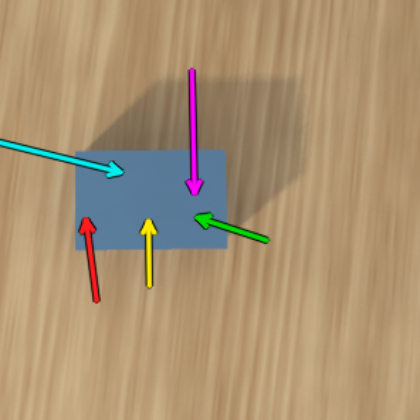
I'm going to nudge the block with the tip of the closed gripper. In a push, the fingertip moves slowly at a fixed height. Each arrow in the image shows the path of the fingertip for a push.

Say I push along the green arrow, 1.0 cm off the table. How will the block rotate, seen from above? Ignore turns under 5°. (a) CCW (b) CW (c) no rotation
c
